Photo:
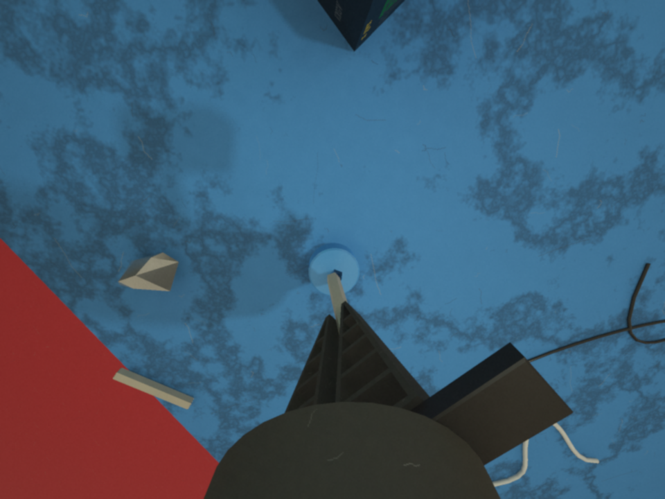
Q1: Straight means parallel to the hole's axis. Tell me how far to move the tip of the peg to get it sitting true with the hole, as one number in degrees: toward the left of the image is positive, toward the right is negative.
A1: -3°
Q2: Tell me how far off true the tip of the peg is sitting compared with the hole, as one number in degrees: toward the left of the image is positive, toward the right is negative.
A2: 3°
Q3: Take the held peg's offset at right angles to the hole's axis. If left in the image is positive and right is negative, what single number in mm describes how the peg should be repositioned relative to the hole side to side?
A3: -3 mm
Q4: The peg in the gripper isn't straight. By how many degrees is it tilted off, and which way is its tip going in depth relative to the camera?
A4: 5°, tip toward the camera
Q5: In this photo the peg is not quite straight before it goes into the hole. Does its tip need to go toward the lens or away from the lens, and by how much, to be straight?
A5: Away from the lens, 5°
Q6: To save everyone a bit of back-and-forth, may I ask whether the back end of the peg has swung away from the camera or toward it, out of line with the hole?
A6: Away
